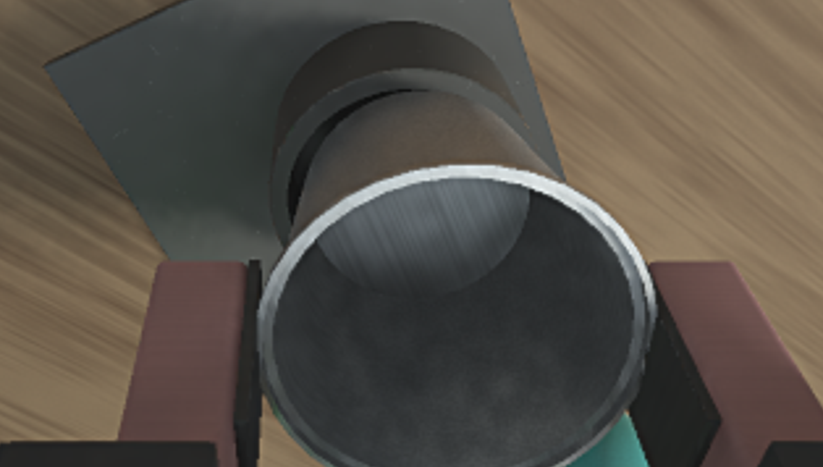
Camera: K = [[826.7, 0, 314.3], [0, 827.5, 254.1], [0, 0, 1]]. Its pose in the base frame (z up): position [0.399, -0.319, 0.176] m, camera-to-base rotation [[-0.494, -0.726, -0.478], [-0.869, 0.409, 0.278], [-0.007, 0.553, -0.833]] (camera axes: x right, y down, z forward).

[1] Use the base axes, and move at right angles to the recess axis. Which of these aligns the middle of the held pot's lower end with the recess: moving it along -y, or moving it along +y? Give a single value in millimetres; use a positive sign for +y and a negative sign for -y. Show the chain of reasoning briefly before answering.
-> Move right ≈ -2.5 mm, along [-0.29, -0.96, 0.00]
Move to the far side ≈ 0.5 mm, along [-0.96, 0.29, 0.00]
y: -2.5 × -0.96 + 0.5 × 0.29 = 2.5 mm
So: 2.5

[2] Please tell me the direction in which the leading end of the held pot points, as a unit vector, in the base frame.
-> [-0.09, 0.04, -1.00]

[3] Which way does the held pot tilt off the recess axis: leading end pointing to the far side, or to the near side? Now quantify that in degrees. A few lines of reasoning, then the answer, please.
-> If it were straight, the held pot would be seen about 31° from end-on
It's seen about 25° from end-on
Its rear end leans 31 - 25 = 6° to the near side, so its leading end points to the far side
So: far side, 6°

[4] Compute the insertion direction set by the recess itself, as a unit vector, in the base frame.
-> [0.00, 0.00, -1.00]

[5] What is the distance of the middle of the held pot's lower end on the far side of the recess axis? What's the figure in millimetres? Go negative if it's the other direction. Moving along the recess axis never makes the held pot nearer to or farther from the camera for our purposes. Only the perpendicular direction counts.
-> -0.5

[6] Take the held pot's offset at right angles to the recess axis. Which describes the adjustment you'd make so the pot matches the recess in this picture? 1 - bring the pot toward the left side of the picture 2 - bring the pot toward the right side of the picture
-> 1

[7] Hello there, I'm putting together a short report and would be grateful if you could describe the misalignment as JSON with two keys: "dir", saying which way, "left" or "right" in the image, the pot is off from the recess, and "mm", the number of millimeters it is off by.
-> {"dir": "right", "mm": 2.5}

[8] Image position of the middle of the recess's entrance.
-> (405, 200)

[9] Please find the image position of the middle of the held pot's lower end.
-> (418, 201)

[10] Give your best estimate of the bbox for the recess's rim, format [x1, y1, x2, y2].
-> [287, 88, 523, 295]

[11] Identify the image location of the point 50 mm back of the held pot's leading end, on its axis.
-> (451, 344)

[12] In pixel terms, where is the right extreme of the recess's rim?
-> (523, 177)

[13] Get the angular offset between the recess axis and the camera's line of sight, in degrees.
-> 30°

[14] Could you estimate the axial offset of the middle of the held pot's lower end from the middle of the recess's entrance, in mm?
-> 2.4 mm

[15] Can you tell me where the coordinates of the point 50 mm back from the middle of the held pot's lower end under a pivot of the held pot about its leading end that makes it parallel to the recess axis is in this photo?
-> (451, 371)

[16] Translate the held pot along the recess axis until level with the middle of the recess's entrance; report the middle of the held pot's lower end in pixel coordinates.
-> (416, 195)
